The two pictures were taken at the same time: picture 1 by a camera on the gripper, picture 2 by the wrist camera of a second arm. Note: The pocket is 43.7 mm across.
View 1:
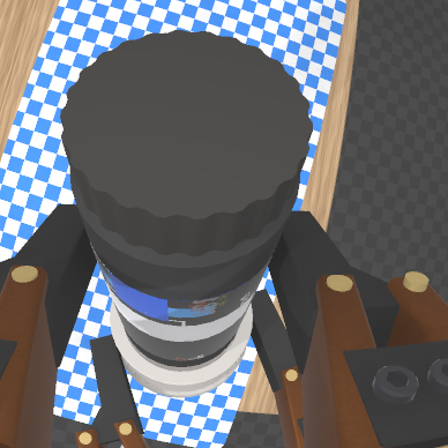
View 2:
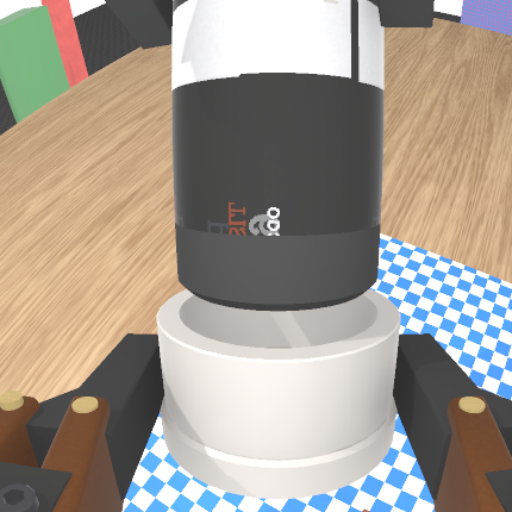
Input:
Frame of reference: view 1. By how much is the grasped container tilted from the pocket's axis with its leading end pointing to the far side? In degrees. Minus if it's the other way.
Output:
0
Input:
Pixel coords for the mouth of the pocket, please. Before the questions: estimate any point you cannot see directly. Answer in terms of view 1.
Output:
[181, 314]
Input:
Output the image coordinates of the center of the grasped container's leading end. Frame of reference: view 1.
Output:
[181, 310]
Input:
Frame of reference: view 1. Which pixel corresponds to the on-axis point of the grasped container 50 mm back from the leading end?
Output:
[182, 252]
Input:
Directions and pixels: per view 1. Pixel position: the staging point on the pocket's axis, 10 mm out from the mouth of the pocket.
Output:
[181, 306]
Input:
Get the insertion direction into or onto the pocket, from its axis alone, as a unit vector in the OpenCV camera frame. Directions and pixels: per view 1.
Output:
[-0.02, 0.57, 0.82]
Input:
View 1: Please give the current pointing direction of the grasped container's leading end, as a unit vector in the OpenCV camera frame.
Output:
[-0.02, 0.58, 0.82]
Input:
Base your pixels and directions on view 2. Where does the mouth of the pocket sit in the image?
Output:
[278, 306]
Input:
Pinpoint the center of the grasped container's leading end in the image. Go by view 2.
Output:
[277, 280]
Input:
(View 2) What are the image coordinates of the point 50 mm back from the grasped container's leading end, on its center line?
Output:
[278, 44]
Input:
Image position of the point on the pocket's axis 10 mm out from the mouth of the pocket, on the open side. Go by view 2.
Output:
[278, 262]
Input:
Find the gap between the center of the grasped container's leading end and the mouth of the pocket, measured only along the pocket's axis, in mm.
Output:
6.1 mm
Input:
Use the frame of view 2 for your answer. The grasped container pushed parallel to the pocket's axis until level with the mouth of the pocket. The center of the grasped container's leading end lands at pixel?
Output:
[277, 307]
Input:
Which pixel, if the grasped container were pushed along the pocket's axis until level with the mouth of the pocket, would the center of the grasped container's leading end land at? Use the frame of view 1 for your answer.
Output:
[181, 315]
